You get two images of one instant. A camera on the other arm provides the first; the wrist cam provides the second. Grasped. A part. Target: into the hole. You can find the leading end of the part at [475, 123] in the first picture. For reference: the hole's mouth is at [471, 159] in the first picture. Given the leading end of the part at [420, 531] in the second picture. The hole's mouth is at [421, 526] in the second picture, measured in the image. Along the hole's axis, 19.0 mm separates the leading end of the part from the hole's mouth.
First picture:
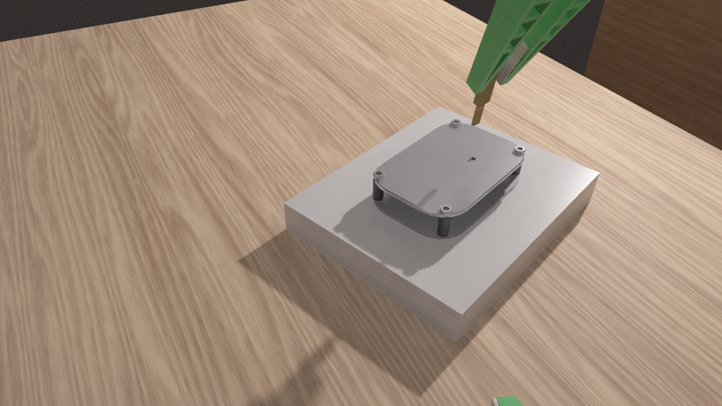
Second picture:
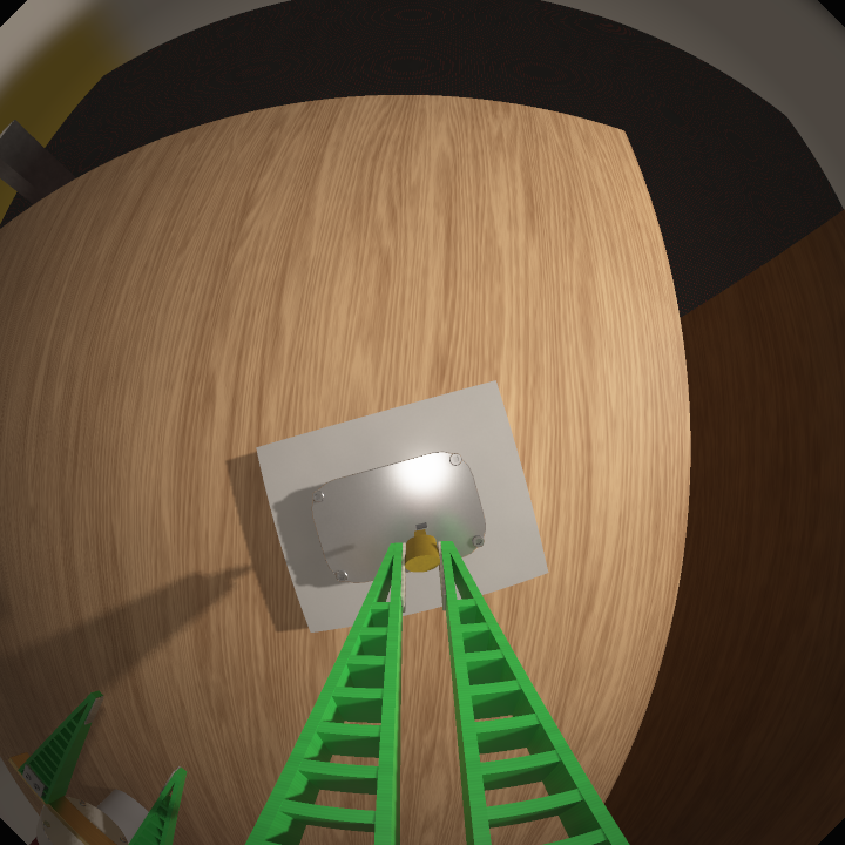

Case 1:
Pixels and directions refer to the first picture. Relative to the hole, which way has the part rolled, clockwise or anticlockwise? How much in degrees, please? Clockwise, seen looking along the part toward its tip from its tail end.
Can't tell exactly from this view: somewhere between 29° clockwise and 0°. A closer look or another angle would help.
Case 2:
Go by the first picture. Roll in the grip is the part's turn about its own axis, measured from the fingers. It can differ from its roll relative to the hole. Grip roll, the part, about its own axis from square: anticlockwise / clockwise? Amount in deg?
Can't tell exactly from this view: probably between 1° clockwise and 28° anticlockwise. I'd look again from closer, or from another side.
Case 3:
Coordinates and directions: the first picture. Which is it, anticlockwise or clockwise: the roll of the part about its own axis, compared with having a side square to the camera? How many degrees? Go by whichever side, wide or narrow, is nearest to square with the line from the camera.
Unclear from this view: somewhere between 49° clockwise and 1° clockwise. I'd look again from closer, or from another side.
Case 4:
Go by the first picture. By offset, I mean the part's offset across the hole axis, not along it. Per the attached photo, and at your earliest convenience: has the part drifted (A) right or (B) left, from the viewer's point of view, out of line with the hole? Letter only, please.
B
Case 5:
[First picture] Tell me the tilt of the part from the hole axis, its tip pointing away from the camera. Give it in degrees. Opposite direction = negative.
+3
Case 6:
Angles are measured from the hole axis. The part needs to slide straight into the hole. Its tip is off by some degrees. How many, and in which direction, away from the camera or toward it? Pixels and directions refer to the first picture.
3 degrees, away from the camera.
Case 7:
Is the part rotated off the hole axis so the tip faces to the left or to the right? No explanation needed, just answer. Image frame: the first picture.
Left
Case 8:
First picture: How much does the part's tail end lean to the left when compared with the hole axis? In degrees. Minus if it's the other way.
-6
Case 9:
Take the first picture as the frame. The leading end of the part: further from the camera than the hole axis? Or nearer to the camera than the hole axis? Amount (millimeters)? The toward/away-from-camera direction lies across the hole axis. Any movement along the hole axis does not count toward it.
Further, 0.5 mm
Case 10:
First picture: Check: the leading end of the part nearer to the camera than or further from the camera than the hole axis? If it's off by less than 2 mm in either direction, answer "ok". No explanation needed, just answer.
ok
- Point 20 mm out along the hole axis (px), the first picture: [477, 122]
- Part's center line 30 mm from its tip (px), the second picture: [422, 560]
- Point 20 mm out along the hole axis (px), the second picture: [421, 535]
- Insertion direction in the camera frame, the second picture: [0.00, 0.12, 0.99]
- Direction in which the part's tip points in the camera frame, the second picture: [-0.03, 0.02, 1.00]
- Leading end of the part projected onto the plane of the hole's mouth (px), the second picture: [420, 523]
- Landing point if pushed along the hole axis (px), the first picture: [469, 158]
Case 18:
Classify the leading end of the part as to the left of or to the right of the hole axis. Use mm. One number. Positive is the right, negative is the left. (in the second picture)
-0.3
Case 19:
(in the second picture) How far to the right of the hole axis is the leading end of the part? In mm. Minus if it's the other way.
-0.3
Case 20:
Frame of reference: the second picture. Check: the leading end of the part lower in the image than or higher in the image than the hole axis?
Higher
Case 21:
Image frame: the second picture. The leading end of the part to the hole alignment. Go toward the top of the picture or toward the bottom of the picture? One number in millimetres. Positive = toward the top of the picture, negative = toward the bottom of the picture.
-1.1
